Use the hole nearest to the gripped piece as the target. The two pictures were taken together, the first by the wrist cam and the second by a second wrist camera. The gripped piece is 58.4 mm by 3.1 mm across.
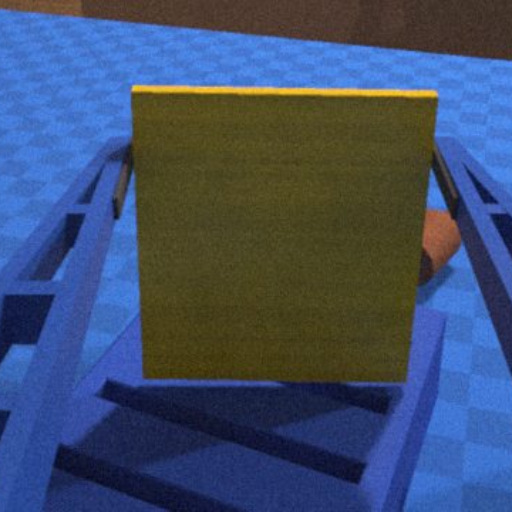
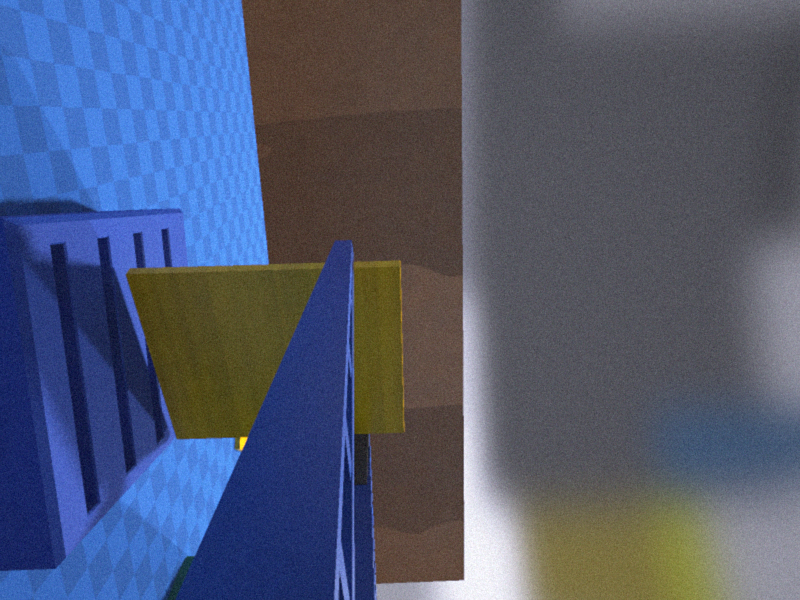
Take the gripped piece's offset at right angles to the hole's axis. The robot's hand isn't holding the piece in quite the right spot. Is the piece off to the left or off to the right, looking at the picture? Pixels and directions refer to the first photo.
It's off to the right.

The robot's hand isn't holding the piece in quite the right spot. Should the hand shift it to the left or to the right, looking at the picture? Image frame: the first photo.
It should shift it to the left.

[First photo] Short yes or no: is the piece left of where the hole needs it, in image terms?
No

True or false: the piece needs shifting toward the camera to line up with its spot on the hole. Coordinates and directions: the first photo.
False

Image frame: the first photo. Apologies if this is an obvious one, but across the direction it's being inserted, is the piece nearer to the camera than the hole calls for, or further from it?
nearer

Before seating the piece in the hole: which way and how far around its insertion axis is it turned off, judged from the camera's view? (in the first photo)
counterclockwise 23°

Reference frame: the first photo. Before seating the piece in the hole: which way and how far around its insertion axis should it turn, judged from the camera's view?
clockwise 23°

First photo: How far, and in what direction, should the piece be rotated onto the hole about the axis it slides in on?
23 degrees clockwise
